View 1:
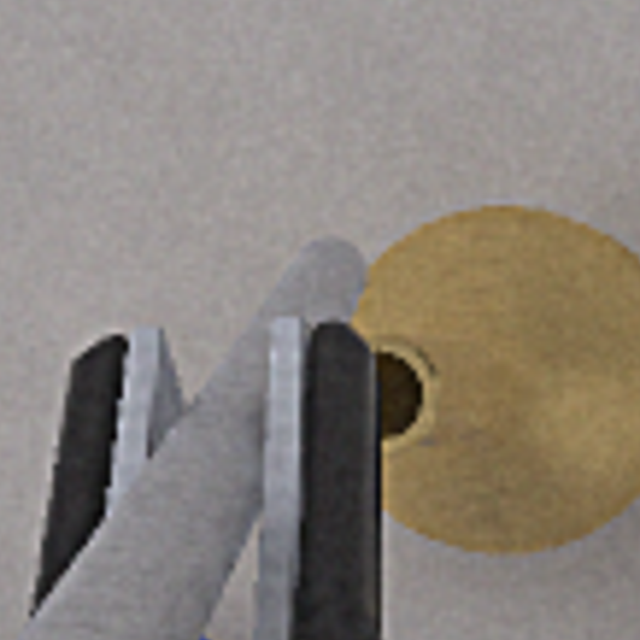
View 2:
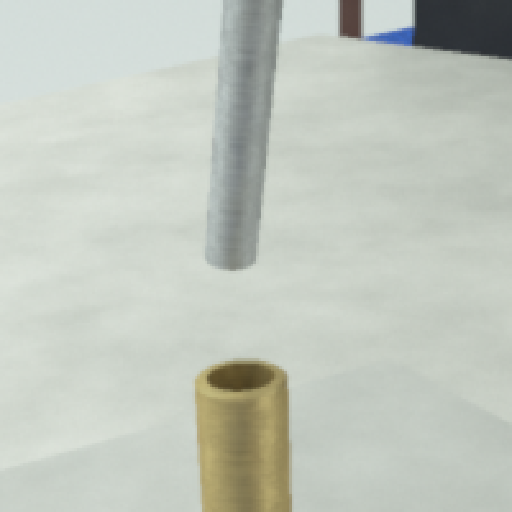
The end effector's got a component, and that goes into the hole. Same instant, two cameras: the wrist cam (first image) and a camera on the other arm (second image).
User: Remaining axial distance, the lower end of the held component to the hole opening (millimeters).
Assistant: 10.1 mm
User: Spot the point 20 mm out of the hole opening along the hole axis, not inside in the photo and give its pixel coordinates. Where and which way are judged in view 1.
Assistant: [317, 402]
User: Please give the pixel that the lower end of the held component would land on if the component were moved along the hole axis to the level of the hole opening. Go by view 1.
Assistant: [360, 277]
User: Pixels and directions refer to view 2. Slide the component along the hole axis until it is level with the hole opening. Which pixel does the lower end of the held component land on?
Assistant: [234, 342]
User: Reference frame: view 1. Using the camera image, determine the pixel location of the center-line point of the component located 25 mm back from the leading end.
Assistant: [293, 337]
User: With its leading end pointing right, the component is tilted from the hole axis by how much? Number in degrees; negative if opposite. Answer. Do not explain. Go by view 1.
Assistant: -8
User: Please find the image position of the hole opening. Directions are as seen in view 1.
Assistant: [377, 395]
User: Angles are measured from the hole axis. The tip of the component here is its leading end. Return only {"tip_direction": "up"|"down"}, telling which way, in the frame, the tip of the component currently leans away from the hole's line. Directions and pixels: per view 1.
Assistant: {"tip_direction": "up"}
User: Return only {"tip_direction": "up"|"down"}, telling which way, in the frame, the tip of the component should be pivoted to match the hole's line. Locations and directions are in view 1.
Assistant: {"tip_direction": "down"}
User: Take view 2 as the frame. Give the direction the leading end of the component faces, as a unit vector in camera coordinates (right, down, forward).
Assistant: [0.02, 0.75, 0.66]
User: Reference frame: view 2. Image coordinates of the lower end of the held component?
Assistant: [230, 257]
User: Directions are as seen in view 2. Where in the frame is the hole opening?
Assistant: [240, 376]
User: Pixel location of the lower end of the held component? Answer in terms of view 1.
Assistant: [330, 273]
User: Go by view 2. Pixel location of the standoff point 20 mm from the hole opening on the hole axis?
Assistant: [232, 192]
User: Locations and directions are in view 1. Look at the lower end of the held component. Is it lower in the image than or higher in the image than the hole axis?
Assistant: Higher
